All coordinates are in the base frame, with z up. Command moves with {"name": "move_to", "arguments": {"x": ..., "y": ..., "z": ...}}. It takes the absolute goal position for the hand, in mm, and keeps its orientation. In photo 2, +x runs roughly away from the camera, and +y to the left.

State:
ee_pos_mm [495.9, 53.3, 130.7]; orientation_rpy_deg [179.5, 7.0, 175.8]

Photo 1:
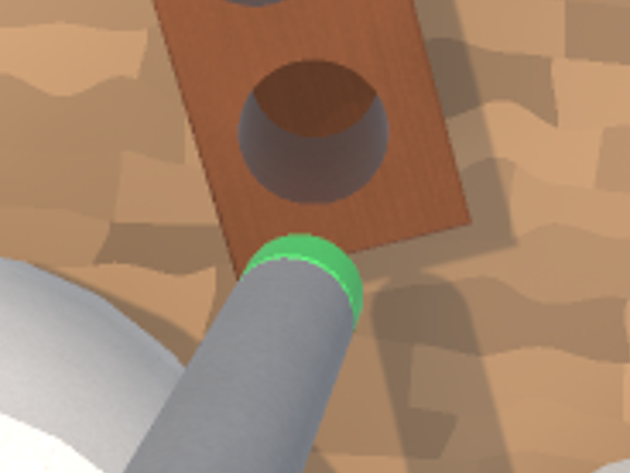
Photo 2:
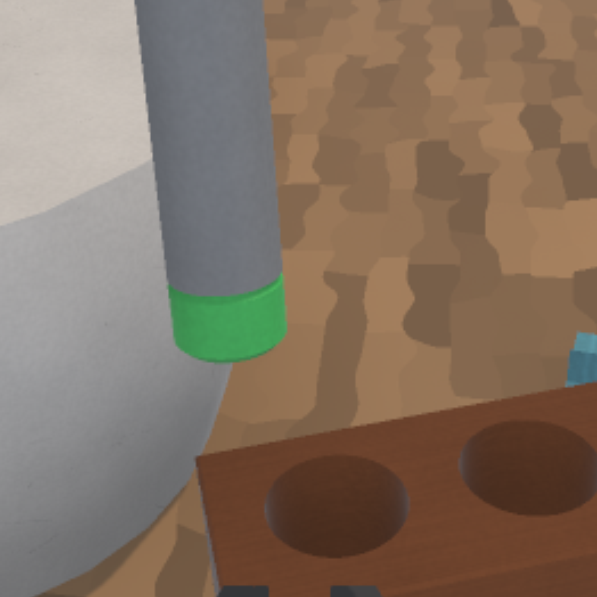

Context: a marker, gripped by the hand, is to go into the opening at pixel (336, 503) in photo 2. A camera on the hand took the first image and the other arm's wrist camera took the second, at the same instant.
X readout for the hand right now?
495.9 mm
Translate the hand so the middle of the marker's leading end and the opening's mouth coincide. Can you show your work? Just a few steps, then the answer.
Now at [495.9, 53.3, 130.7]
Move by [-1.2, -11.0, -24.9]
x: 495.9 - 1.2 = 494.7
y: 53.3 - 11.0 = 42.3
z: 130.7 - 24.9 = 105.8
Answer: {"name": "move_to", "arguments": {"x": 494.7, "y": 42.3, "z": 105.8}}
